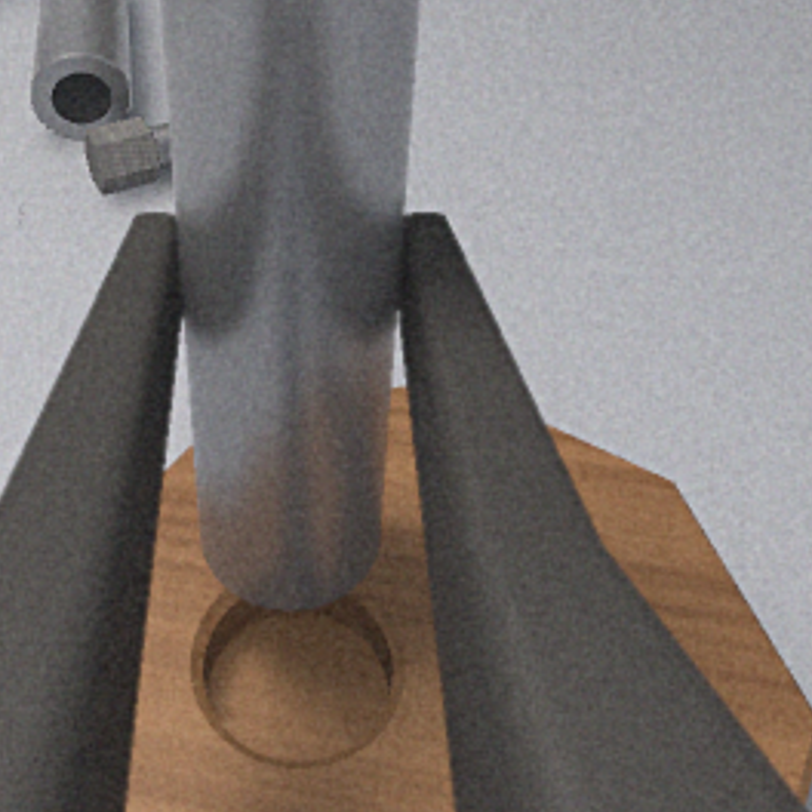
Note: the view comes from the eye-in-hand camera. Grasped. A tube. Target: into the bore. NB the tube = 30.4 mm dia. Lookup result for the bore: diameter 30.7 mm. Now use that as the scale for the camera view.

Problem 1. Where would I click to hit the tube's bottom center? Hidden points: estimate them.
(290, 528)
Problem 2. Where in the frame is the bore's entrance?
(298, 657)
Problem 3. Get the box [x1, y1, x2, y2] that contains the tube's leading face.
[200, 458, 380, 609]
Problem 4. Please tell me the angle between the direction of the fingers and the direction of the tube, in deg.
90 degrees
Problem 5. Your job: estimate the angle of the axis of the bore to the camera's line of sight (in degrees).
31 degrees
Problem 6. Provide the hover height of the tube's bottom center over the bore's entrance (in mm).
10.6 mm
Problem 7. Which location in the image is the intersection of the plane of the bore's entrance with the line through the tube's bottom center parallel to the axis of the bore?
(290, 568)
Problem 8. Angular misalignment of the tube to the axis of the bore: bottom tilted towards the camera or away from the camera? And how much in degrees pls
0 degrees
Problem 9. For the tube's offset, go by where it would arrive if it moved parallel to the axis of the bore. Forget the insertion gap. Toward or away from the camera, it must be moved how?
Toward the camera
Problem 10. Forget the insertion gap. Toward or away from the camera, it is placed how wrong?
Too far away from the camera
